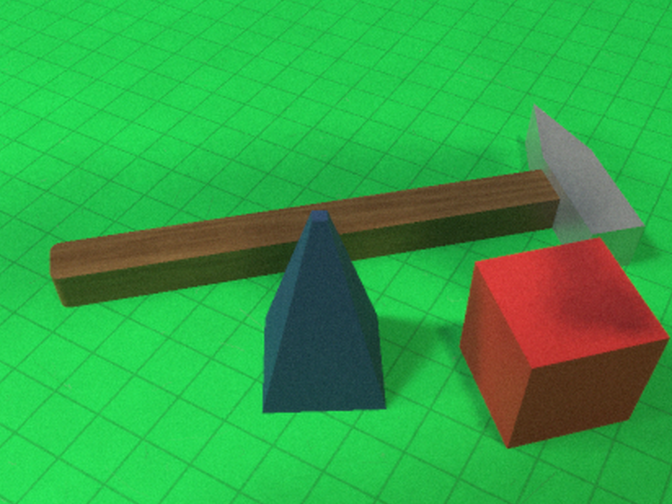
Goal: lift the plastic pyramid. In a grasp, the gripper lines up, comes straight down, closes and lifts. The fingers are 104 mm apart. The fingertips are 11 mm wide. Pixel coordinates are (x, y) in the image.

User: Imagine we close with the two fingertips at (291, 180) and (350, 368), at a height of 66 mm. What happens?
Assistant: It's held firmly, and lifts cleanly.
